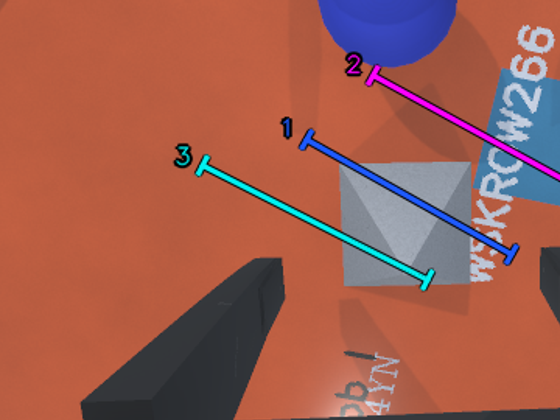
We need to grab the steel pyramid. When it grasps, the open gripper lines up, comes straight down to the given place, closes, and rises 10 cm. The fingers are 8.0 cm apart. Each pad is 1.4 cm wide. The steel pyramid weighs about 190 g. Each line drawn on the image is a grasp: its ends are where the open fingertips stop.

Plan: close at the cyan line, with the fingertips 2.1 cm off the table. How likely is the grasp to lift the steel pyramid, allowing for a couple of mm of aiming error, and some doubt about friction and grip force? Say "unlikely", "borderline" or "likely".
unlikely
